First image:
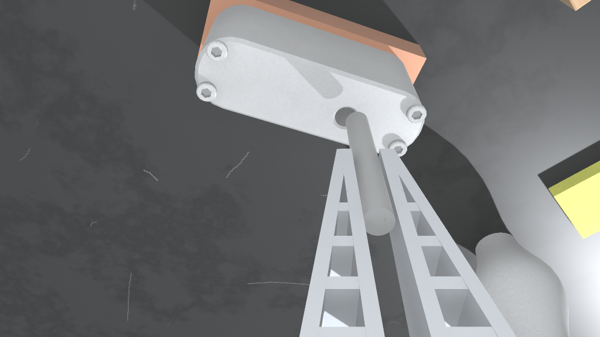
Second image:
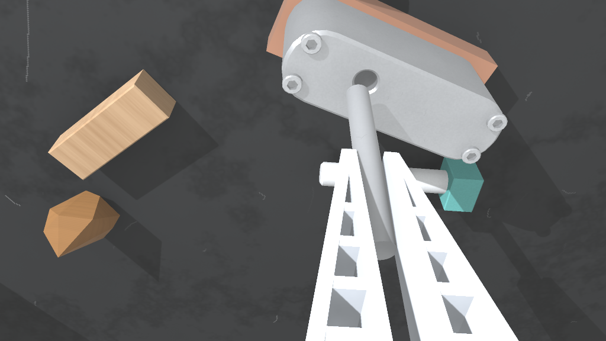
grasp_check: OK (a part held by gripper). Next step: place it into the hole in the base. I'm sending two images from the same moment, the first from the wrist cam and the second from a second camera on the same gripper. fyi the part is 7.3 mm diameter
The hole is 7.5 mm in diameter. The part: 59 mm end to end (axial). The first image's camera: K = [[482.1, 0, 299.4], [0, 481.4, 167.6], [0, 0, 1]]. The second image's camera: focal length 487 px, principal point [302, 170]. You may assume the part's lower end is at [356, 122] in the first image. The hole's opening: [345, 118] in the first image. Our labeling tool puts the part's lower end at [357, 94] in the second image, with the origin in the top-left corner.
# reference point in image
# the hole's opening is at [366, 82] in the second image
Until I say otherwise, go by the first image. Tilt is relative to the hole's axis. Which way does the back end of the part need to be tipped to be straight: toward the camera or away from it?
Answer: The back end needs to be tipped away from the camera.
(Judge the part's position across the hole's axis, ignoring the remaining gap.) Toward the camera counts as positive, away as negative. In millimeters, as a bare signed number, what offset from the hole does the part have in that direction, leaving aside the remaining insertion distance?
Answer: 0.9
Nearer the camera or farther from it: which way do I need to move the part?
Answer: Farther from it.
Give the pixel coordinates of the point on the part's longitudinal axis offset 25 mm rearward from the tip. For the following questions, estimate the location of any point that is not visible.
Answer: [363, 154]
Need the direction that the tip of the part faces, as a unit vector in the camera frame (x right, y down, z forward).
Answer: [0.02, -0.45, 0.89]
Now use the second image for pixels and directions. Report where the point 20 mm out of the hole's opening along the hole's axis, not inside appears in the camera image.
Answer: [373, 113]
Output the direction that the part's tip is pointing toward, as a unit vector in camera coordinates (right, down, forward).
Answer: [-0.01, -0.71, 0.71]
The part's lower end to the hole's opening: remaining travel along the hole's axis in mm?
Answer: 5.6 mm
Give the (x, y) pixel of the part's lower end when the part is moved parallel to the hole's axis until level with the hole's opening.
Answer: [355, 85]
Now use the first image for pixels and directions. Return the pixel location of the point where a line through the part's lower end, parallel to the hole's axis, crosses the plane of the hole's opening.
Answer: [355, 113]
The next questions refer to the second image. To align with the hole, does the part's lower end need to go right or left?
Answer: right
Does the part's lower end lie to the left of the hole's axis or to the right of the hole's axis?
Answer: left
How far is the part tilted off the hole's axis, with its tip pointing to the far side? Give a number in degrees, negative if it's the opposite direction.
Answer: -8
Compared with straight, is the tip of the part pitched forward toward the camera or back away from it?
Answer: The tip is pitched forward toward the camera.
